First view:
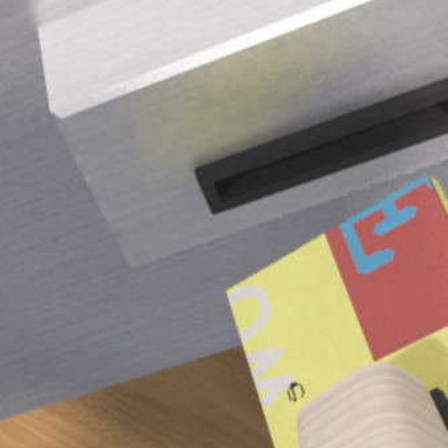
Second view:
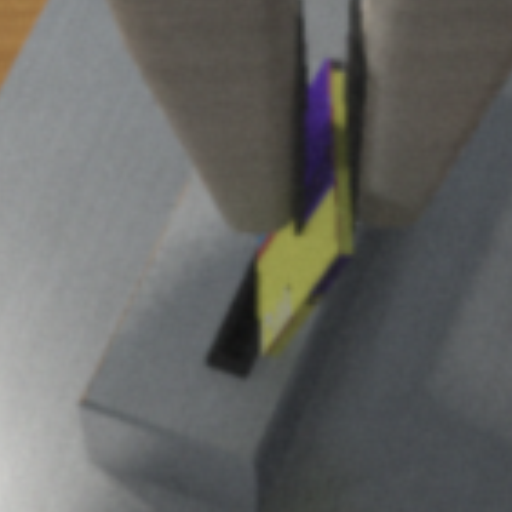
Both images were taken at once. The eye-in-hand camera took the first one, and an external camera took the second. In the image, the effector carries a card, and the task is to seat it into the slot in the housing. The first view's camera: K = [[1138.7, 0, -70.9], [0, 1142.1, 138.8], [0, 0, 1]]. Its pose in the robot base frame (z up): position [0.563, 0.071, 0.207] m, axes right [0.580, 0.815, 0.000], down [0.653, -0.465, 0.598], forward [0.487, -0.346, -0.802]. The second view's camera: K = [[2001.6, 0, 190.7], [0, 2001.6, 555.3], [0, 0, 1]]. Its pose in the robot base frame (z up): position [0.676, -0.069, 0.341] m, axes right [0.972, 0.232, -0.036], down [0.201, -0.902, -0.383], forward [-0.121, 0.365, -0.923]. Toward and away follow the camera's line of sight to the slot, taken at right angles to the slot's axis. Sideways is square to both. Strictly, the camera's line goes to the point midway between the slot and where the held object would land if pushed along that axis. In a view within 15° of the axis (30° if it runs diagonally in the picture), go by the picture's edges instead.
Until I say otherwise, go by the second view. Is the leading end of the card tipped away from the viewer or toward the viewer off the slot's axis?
Away
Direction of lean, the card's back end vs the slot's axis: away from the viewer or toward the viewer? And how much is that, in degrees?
Toward, 7°
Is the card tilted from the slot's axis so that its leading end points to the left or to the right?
Left
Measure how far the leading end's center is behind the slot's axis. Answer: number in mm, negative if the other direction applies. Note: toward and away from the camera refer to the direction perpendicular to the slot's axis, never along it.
-4.1
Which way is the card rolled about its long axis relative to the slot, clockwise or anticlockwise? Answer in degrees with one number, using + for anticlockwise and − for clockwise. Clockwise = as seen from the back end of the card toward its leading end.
+25
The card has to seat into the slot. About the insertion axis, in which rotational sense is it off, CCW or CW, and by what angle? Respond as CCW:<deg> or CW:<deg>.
CCW:25
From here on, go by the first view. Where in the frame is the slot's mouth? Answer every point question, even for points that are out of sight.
(330, 152)
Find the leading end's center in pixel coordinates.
(325, 237)
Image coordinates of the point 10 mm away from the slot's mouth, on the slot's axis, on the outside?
(359, 214)
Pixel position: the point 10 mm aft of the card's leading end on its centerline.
(359, 326)
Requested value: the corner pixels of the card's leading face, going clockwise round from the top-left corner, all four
(225, 289), (425, 172), (437, 179), (237, 294)
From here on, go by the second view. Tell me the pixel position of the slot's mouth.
(265, 280)
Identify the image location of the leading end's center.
(266, 267)
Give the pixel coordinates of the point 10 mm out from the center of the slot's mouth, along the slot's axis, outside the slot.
(265, 240)
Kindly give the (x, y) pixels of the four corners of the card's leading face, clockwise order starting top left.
(254, 180), (270, 181), (277, 357), (261, 356)
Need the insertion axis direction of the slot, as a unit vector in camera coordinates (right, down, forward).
[0.04, 0.38, 0.92]
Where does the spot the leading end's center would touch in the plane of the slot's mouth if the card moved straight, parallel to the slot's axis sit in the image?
(266, 307)
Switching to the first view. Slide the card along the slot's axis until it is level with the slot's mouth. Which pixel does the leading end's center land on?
(299, 175)
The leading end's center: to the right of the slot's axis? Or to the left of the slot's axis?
Left
